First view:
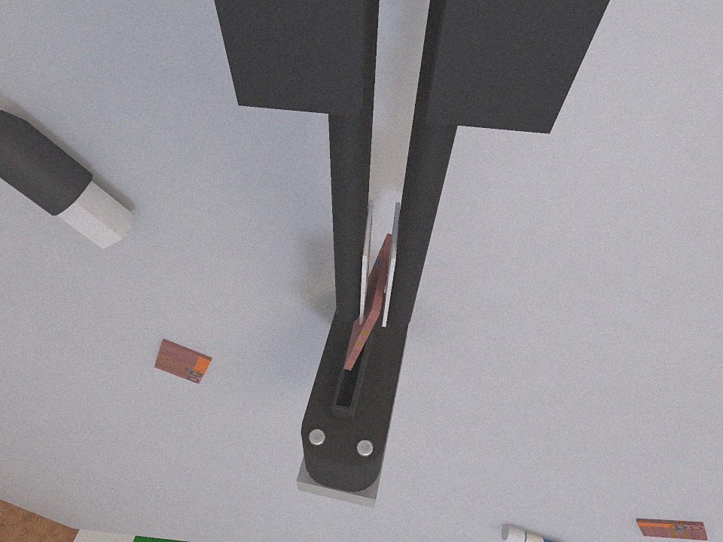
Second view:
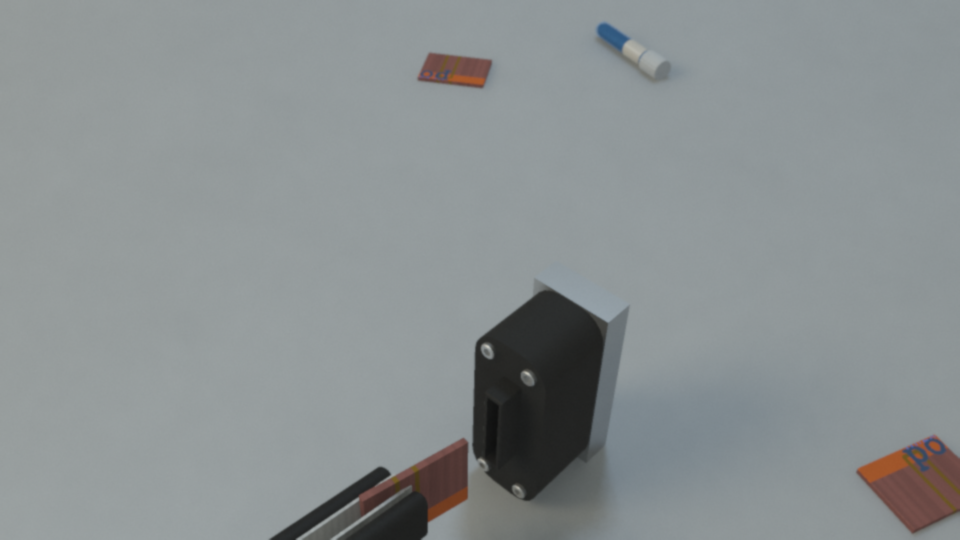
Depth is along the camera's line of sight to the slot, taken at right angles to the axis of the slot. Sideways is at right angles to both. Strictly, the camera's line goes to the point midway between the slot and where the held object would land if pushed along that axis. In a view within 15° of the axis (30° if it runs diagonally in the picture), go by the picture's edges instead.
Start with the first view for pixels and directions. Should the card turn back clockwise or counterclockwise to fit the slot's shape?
clockwise

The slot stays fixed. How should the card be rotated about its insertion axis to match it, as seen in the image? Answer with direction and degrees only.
clockwise 2 degrees

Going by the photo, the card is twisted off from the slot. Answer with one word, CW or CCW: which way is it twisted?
CCW

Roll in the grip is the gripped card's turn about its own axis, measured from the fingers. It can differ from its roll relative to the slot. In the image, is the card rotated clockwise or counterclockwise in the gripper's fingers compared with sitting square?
clockwise

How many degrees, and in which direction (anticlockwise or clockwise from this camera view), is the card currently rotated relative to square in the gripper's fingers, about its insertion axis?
5°, clockwise

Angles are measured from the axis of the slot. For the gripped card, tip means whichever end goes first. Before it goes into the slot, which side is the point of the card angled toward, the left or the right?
It's angled toward the left.

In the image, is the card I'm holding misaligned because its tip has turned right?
No

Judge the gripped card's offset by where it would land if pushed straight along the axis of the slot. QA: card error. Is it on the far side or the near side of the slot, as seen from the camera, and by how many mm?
Far side, 5.0 mm

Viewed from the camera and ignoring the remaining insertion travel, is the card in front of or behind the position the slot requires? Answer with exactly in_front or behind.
behind

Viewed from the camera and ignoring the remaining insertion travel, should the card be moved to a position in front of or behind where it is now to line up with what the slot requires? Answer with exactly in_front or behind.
in_front

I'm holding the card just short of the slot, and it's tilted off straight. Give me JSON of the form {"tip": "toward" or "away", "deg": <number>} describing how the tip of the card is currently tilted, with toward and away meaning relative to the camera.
{"tip": "away", "deg": 3}

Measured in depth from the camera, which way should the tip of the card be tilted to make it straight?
Toward the camera
